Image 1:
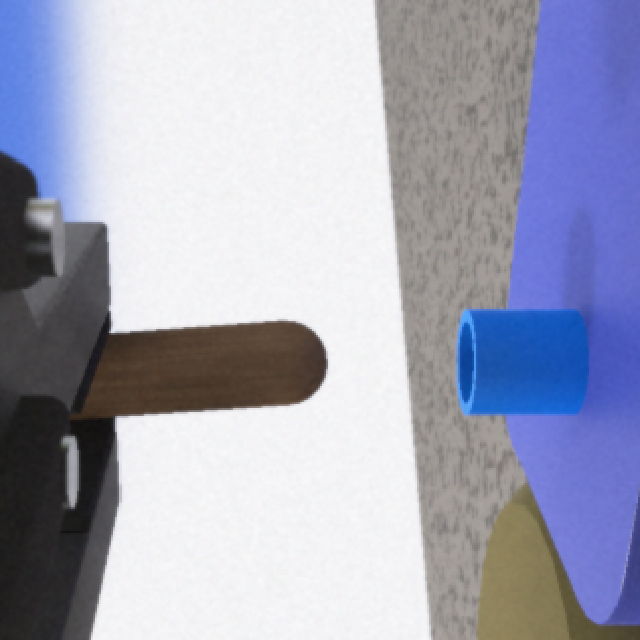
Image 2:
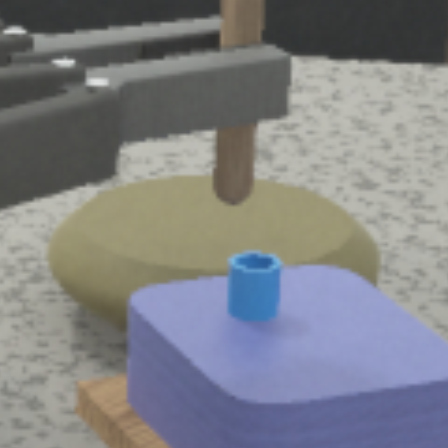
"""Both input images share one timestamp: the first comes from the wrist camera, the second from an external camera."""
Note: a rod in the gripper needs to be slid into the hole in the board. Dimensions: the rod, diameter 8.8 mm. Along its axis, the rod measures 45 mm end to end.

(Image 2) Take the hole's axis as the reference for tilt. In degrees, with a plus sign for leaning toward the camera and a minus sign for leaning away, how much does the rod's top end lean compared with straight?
-6.7°
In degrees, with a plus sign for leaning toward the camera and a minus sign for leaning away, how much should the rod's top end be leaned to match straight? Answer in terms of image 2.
+6.7°
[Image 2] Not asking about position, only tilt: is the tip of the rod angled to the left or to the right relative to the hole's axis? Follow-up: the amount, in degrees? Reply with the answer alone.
0.2° left
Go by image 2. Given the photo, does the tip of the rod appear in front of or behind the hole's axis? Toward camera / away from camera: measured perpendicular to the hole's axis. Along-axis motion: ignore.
in front
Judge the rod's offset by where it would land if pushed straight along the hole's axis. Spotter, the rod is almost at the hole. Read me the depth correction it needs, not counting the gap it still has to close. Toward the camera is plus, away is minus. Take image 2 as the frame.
-7.4 mm
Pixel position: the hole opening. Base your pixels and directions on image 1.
(465, 362)
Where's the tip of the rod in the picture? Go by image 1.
(327, 359)
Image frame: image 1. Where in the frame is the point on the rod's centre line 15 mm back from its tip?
(182, 370)
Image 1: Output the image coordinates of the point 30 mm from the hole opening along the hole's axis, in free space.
(194, 362)
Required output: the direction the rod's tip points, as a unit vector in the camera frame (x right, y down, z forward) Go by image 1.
[0.99, -0.07, -0.09]
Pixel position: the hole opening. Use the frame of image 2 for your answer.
(255, 261)
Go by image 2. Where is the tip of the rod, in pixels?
(232, 204)
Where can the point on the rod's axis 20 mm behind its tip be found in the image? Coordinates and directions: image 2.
(237, 112)
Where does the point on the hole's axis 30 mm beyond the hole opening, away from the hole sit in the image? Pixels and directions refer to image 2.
(262, 132)
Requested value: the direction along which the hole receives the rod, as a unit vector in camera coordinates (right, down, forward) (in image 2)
[-0.01, 0.87, 0.50]
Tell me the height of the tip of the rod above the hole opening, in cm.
1.59
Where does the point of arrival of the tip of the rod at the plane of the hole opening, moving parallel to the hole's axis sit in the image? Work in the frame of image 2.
(228, 272)
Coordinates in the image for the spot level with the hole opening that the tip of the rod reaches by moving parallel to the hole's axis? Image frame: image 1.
(482, 359)
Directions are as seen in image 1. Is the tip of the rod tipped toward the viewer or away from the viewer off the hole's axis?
toward
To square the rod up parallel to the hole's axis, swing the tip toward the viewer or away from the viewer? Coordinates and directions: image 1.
away
